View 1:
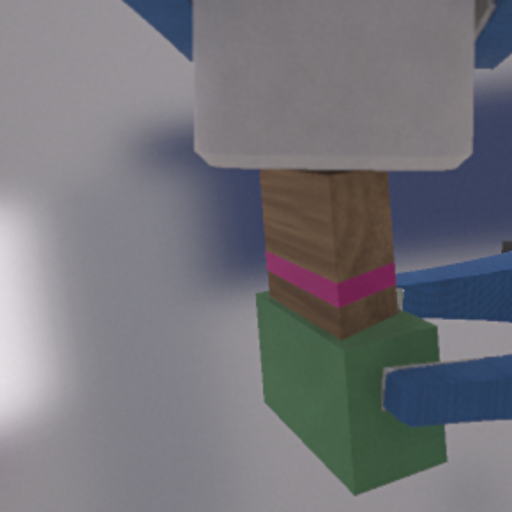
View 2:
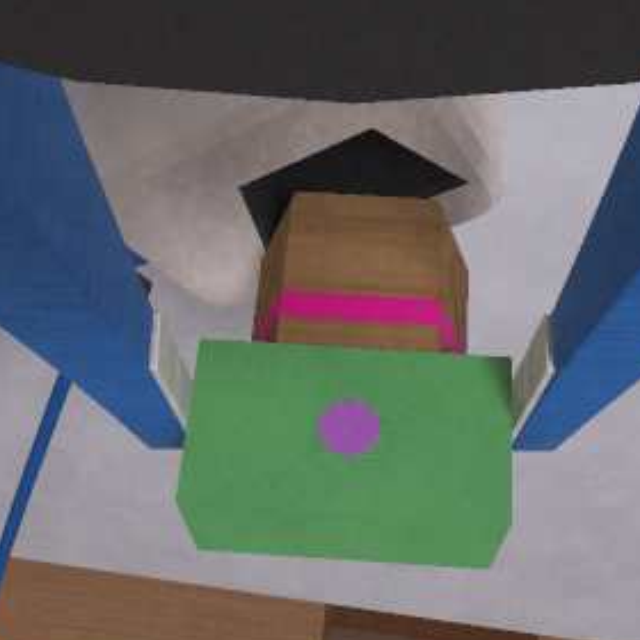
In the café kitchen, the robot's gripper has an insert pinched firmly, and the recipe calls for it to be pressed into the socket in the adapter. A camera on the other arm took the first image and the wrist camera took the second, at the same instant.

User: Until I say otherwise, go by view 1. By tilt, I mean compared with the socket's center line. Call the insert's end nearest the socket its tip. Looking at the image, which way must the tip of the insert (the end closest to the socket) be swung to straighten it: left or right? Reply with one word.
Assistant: right

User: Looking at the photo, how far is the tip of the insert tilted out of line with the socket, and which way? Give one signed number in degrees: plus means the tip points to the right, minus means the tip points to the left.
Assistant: -4°

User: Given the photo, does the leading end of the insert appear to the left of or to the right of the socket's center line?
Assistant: Left

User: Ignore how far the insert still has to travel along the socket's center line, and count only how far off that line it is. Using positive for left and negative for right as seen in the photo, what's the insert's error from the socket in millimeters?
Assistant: +4.0 mm

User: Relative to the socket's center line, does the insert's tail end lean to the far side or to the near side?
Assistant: Near side

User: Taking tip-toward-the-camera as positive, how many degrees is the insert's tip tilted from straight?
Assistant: -2 degrees

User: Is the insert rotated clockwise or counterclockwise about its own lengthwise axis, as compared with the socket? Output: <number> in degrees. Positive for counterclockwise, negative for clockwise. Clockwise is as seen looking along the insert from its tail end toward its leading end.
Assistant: -32

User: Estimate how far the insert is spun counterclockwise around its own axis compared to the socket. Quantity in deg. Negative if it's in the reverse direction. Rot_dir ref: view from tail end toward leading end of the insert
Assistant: -32

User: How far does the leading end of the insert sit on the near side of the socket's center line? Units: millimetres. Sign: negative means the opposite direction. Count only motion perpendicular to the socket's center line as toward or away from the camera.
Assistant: -3.4

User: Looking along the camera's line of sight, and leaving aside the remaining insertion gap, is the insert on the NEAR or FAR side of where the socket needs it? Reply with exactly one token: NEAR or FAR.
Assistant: FAR
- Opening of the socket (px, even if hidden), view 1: (347, 143)
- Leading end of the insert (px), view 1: (325, 166)
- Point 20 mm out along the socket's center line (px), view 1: (346, 253)
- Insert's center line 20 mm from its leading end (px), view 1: (333, 273)
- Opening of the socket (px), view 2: (334, 192)
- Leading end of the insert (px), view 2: (366, 227)
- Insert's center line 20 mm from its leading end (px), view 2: (357, 342)
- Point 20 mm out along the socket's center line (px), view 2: (332, 310)
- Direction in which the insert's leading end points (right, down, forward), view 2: [0.07, -0.93, 0.36]
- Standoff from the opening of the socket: 4.5 mm
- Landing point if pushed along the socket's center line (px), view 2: (366, 202)
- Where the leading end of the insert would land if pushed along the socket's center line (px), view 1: (325, 142)

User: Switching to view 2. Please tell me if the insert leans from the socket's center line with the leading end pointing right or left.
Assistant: Right

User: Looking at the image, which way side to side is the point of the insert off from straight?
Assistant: Right
